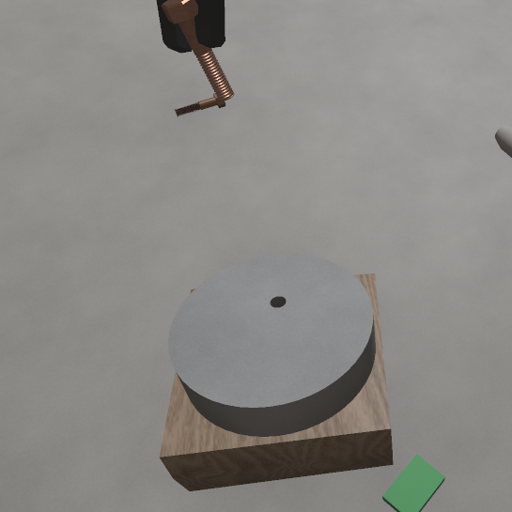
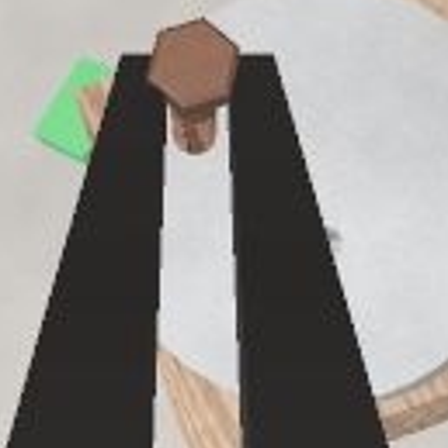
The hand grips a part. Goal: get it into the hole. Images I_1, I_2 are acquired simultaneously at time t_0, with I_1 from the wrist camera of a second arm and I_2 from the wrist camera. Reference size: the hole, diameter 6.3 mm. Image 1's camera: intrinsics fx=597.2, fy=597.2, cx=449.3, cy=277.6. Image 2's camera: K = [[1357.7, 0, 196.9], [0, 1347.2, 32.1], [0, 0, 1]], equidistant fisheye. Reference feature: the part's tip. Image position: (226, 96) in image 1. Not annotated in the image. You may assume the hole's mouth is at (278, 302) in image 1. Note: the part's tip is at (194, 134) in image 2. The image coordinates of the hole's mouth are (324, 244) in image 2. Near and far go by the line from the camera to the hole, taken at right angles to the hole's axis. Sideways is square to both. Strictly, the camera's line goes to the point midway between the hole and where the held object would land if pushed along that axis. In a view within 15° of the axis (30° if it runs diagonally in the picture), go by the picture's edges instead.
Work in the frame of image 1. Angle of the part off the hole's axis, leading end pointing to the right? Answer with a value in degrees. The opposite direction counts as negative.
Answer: 13
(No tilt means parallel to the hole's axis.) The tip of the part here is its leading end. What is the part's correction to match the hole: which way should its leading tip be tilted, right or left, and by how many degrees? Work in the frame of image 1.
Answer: Left, 13 degrees
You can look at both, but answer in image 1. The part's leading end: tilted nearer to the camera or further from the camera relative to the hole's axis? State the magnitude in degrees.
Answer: 6° nearer
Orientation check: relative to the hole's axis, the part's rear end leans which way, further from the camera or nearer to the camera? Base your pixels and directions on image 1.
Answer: Further
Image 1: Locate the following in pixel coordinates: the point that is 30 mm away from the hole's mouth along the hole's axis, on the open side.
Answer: (264, 247)
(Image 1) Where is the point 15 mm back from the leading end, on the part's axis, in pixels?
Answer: (201, 48)
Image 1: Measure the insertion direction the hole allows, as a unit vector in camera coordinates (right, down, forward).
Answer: [-0.04, 0.70, 0.72]
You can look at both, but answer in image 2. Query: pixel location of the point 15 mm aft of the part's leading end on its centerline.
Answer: (194, 98)
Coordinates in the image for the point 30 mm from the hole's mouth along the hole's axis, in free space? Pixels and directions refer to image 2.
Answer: (293, 218)
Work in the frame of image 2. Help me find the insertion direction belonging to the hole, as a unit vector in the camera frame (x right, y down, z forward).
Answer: [0.25, 0.29, 0.93]
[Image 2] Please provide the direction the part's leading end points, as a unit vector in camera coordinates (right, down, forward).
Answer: [0.00, 0.31, 0.95]
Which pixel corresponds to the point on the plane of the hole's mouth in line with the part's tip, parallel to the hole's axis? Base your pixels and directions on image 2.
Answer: (323, 244)
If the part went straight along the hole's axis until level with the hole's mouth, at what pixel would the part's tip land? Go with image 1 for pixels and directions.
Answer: (278, 302)
